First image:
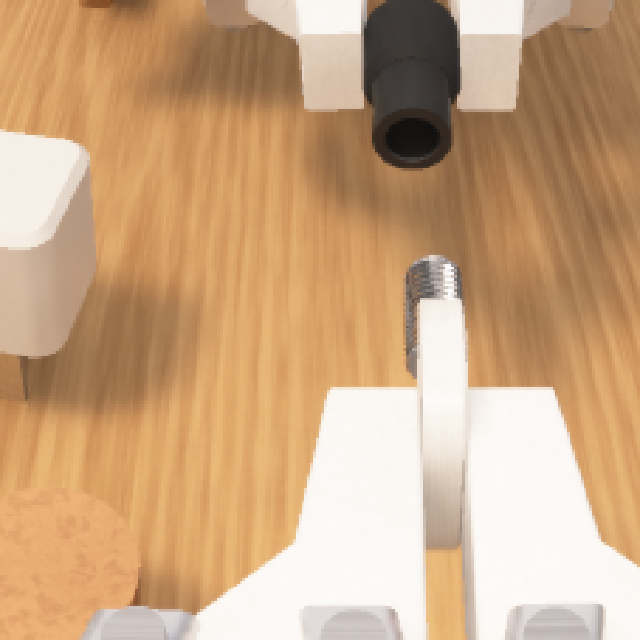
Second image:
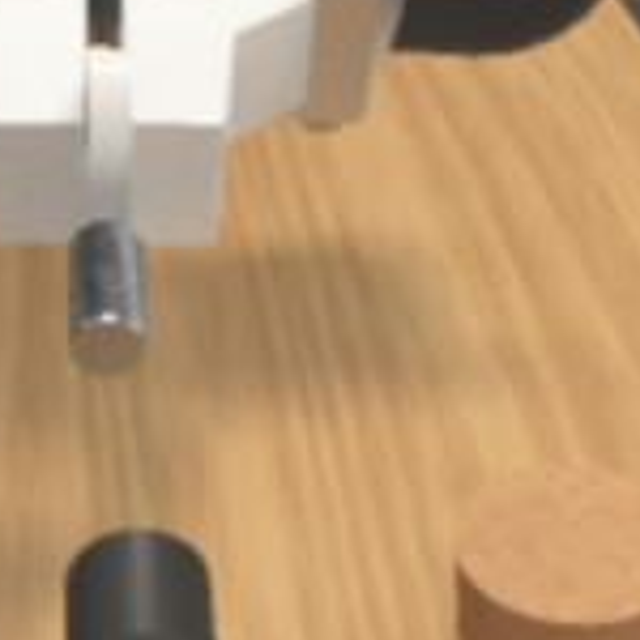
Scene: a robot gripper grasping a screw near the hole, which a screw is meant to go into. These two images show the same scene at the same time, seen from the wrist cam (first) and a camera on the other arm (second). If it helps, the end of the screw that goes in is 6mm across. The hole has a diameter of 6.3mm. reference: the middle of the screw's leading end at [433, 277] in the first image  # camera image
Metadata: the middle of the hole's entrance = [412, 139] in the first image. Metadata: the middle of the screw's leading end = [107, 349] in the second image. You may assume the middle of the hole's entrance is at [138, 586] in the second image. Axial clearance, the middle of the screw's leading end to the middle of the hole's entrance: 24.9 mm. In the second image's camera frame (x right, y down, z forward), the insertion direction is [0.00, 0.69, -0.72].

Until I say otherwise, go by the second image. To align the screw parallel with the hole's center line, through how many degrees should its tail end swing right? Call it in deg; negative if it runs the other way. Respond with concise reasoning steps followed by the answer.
Leading end at [107, 349]
20 mm back along its center line: [105, 199]
If it were straight, that would be at [105, 221]
The difference has a component of 0.8 px right
At about 12.02 px/mm, that's 0.8 / 12.02 = 0.1 mm
Its tail end leans asin(0.1 / 20) = 0° that way
=> 0

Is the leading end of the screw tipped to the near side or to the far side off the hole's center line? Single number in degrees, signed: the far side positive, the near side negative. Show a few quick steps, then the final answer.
Leading end at [107, 349]
20 mm back along its center line: [105, 199]
If it were straight, that would be at [105, 221]
The difference has a component of 23.3 px to the near side
At about 10.47 px/mm, that's 23.3 / 10.47 = 2.2 mm
Its tail end leans asin(2.2 / 20) = 6° that way, so its leading end points to the far side
=> 6

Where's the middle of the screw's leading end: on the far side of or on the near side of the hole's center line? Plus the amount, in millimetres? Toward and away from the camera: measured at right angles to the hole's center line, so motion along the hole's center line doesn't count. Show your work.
The second image: leading end at [107, 349], hole at [138, 586]
The first image: leading end at [433, 277], hole at [412, 139]
Let g be the gap along the axis, d the offset away from the second image's camera, and s the offset to the right in the second image
s ≈ -1.7 mm
In the second image it looks 17.8 mm out along the axis: 0.65 g - 0.76 d - 0.01 s = 17.8
In the first image it looks 14.1 mm out along the axis: 0.63 g + 0.78 d - 0.06 s = 14.1
Solving: g = 24.9 mm, d = -2.1 mm
=> near side, 2.1 mm
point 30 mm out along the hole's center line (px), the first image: [415, 327]
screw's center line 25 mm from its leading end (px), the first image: [440, 459]
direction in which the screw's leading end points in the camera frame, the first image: [-0.01, -0.69, 0.73]
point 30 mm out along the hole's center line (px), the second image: [129, 336]
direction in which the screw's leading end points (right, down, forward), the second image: [0.00, 0.77, -0.64]
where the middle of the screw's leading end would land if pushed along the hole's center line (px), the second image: [110, 561]
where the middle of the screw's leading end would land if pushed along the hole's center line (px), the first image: [428, 126]

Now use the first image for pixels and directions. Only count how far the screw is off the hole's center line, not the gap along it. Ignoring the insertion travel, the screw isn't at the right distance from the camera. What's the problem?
It's too close to the camera.

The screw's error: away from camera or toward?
Toward the camera.
